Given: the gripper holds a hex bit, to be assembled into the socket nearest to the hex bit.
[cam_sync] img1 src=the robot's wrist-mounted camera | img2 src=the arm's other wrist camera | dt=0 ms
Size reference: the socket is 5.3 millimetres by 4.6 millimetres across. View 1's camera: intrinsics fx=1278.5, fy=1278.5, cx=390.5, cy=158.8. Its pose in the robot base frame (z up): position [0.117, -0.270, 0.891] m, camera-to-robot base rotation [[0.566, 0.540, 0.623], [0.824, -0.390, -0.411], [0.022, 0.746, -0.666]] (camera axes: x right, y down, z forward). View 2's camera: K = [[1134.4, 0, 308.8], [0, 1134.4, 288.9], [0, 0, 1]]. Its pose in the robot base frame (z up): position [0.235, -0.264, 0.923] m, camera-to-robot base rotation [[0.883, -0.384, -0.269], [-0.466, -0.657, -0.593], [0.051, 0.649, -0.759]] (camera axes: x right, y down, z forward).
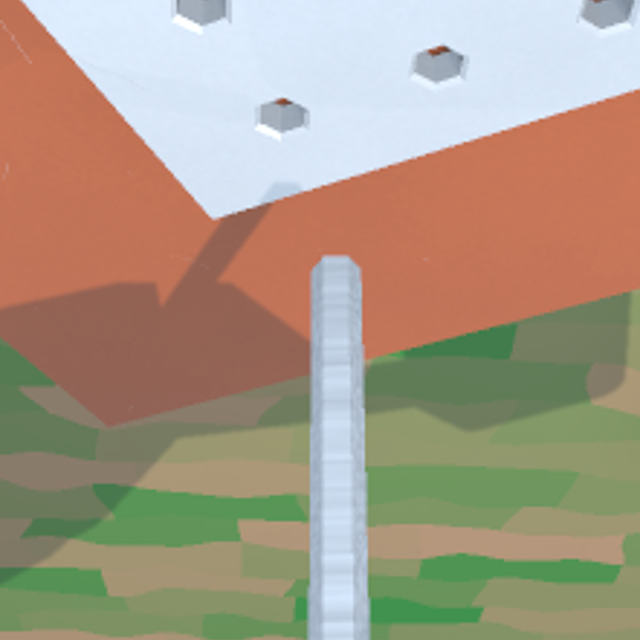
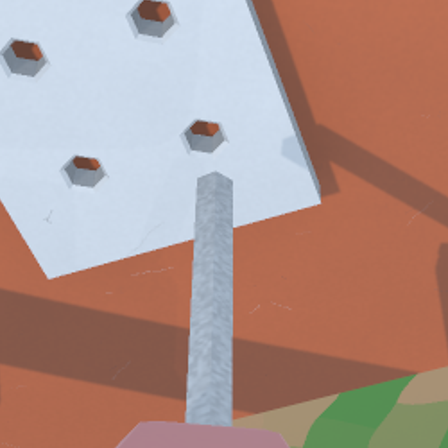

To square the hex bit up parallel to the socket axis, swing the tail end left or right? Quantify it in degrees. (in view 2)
0°
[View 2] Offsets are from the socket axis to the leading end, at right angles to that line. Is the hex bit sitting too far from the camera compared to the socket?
No
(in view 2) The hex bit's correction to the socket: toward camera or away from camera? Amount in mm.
Away from camera, 5.7 mm.
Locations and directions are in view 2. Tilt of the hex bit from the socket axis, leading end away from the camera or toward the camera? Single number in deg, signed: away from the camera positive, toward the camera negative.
1
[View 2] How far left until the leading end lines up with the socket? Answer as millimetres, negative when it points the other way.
1.4
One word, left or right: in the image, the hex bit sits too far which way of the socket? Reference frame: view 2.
right
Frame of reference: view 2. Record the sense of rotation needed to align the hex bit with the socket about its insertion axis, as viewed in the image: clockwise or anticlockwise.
anticlockwise
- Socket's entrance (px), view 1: (282, 119)
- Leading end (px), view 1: (336, 267)
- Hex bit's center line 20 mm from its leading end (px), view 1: (337, 455)
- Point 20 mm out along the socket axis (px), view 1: (274, 274)
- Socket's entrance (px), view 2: (204, 139)
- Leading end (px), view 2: (214, 186)
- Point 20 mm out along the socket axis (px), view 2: (201, 234)
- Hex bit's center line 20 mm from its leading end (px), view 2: (211, 300)
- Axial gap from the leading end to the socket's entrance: 18.4 mm
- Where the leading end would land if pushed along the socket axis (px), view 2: (216, 101)
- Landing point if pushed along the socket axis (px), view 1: (337, 126)
